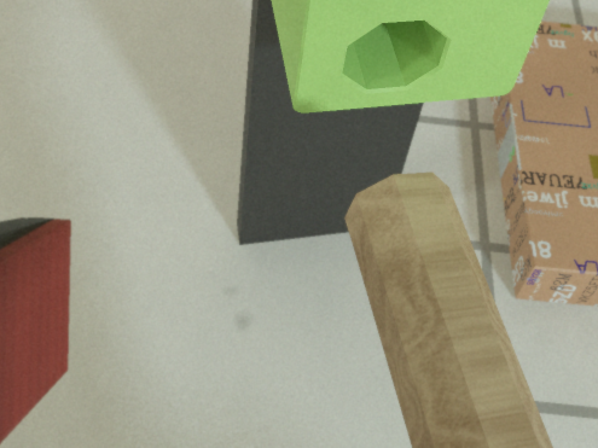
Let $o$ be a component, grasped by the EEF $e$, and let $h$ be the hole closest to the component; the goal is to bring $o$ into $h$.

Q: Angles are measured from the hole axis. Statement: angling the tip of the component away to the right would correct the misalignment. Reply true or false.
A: true
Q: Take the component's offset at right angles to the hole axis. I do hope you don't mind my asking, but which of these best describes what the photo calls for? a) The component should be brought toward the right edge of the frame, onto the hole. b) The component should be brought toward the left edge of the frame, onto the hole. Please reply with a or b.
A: a
